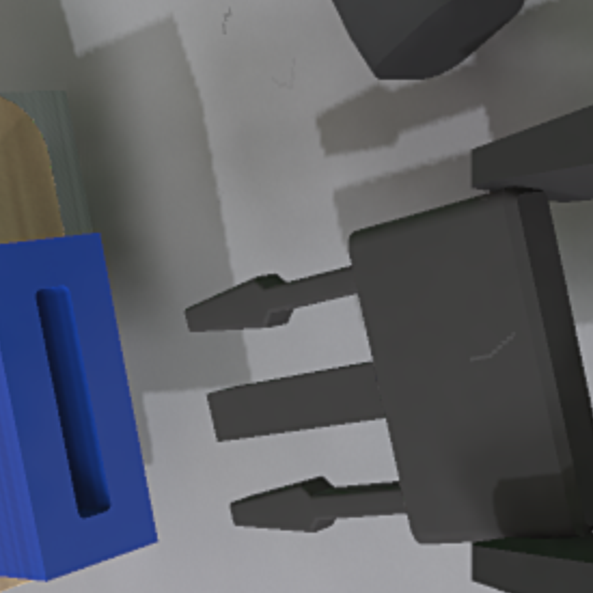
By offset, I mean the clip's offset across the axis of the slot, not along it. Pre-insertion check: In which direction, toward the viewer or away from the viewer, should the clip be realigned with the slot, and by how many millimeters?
Toward the viewer, 5.3 mm

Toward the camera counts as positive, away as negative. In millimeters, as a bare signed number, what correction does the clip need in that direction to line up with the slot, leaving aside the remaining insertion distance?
5.3

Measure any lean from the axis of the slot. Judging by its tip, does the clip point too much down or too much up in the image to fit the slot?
down

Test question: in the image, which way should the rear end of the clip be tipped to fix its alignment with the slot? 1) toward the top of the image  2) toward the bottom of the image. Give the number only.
2

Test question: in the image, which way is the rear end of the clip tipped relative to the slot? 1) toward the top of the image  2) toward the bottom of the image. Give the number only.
1

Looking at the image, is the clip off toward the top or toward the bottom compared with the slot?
It's off toward the bottom of the image.

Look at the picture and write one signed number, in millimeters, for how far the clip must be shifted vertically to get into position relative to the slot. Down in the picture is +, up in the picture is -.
-2.9 mm

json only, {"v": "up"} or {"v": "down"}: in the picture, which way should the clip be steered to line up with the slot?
{"v": "up"}

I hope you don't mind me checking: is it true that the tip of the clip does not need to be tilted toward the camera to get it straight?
Yes

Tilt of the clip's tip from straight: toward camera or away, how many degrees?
Toward, 1.9°

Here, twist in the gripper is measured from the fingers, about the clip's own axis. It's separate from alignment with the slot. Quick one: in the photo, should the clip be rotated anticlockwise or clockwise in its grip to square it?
It should be rotated clockwise in its grip.
